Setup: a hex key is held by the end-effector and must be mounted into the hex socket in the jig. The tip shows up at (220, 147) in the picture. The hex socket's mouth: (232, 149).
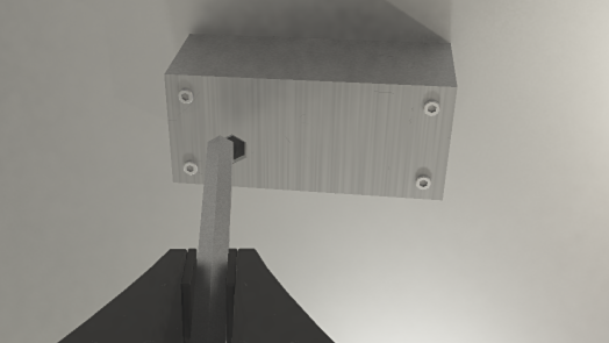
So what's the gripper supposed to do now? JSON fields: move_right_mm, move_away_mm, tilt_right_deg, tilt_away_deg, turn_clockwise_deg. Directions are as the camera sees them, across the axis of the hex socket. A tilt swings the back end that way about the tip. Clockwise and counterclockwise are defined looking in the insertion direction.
{"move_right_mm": 3.1, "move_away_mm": 7.0, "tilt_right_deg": -9, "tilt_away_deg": 1, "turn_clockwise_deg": -1}
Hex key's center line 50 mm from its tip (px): (212, 276)
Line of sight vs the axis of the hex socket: 30°
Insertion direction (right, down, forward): [0.17, -0.52, 0.83]
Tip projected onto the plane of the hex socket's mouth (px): (229, 123)
